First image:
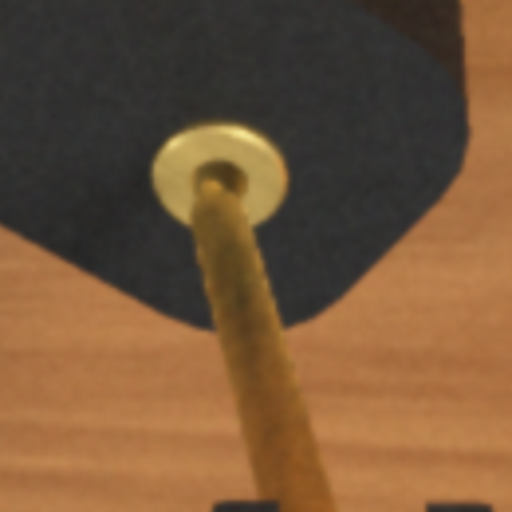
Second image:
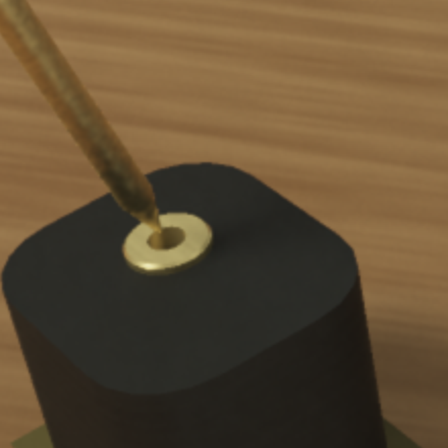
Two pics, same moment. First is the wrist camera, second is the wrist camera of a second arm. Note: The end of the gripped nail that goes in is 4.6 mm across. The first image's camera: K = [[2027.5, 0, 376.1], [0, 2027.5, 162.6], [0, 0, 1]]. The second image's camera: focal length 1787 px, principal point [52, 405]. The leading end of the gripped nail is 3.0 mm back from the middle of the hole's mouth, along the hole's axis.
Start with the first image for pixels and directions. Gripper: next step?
Swing the gripped nail's tail end 9 degrees left and 14 degrees away from the camera, pivoting on its tip. Move the gripped nail 0.9 mm right and 2.3 mm away from the camera. Then slide it straight in.
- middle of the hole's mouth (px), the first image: [219, 183]
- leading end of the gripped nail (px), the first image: [208, 182]
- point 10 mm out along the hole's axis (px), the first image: [211, 257]
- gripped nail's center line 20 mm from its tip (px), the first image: [238, 290]
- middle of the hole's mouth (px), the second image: [166, 238]
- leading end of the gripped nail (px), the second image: [159, 231]
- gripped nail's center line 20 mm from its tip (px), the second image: [86, 124]
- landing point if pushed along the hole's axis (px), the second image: [164, 250]
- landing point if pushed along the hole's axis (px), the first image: [210, 160]

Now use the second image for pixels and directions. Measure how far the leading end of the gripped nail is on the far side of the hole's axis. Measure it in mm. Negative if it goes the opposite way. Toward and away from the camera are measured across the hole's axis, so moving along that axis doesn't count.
-2.4

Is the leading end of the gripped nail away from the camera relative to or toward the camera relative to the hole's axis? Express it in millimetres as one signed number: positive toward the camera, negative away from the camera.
+2.4

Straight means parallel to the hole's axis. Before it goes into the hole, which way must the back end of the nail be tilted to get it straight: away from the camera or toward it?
The back end must be tilted 7° away from the camera.

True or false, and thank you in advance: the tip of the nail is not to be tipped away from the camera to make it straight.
True

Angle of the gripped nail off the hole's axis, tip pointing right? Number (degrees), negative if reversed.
+16

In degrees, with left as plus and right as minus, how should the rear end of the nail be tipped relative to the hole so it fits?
-16°
